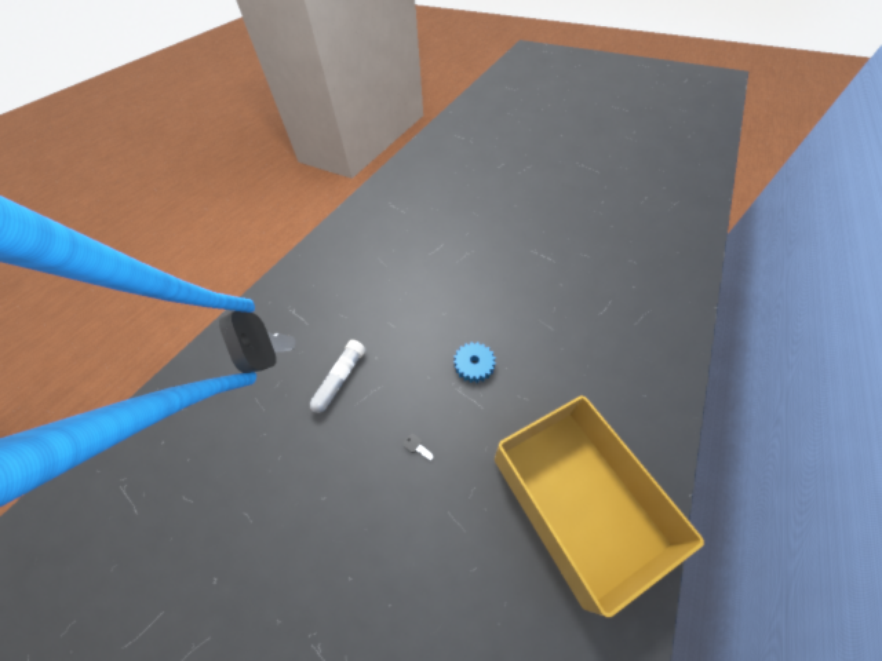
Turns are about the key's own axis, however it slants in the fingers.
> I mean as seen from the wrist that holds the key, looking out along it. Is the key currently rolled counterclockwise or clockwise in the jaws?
Counterclockwise
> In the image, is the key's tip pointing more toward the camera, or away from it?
Away
